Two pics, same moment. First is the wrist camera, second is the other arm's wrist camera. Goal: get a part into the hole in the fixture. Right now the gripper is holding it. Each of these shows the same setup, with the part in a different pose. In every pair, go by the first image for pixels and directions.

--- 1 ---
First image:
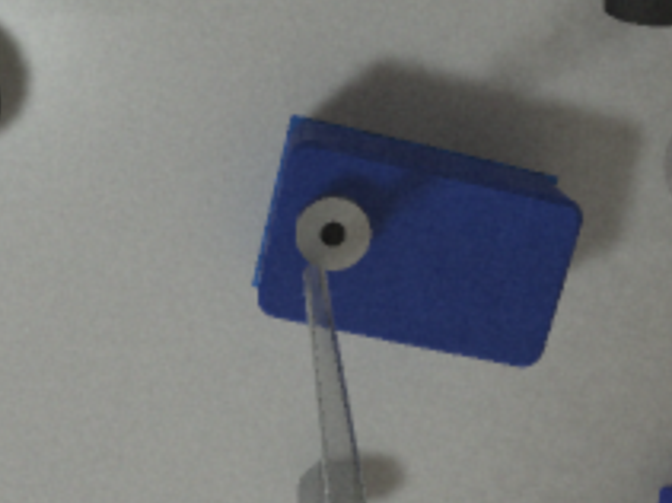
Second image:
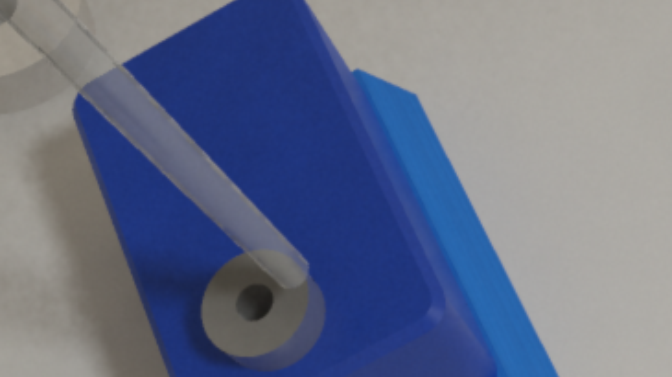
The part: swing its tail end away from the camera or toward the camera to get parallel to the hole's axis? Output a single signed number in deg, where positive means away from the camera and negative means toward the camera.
0
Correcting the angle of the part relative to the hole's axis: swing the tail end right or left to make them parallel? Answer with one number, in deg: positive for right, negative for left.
-1
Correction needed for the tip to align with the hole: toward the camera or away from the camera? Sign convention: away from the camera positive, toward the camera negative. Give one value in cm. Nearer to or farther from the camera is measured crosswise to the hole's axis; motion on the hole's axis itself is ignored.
-0.7
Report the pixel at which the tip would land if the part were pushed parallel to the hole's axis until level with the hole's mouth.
[313, 266]

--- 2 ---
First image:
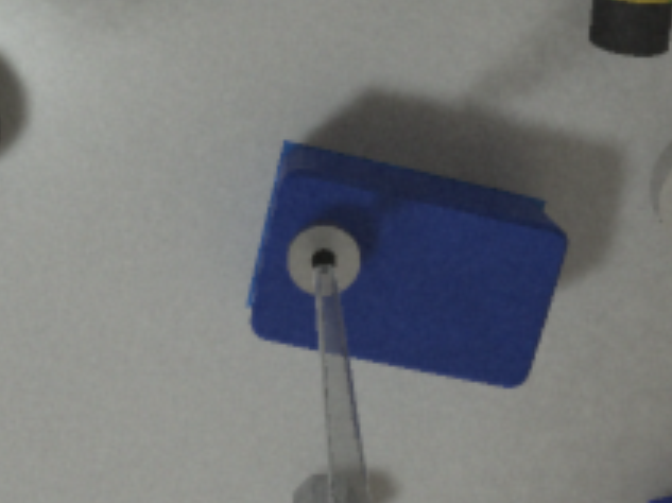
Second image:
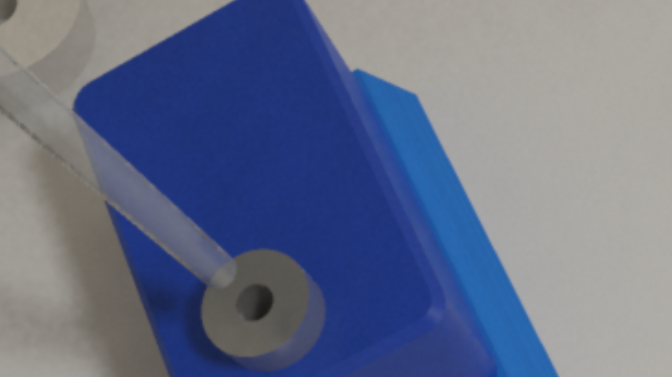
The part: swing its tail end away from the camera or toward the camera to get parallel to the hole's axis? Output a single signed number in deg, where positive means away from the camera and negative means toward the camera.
0
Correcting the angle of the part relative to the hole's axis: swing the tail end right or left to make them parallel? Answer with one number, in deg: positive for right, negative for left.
0
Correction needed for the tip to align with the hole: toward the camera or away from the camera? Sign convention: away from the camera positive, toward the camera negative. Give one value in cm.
0.0
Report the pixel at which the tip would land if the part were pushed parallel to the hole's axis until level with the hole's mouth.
[323, 261]

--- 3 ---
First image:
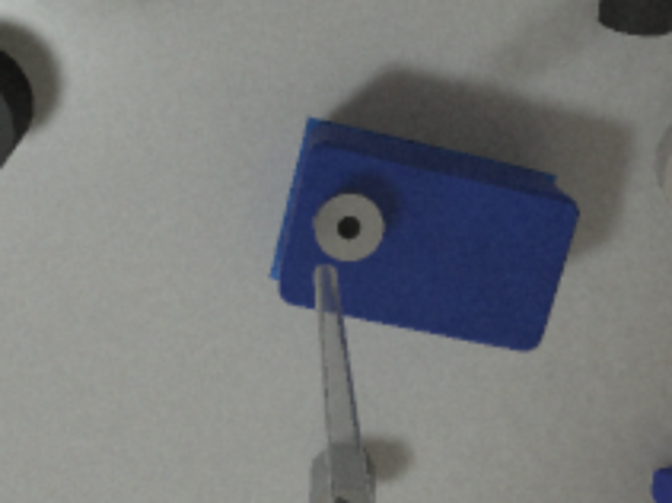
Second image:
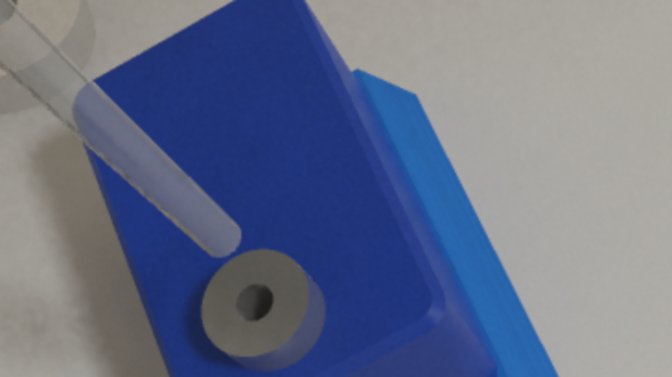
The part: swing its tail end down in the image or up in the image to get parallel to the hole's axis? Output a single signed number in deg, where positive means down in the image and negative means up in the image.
0
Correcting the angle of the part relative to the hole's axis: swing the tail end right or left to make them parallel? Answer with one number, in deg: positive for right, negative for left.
0
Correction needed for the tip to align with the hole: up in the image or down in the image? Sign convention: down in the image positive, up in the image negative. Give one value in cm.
-0.5
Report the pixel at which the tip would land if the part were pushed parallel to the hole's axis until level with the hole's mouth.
[322, 245]
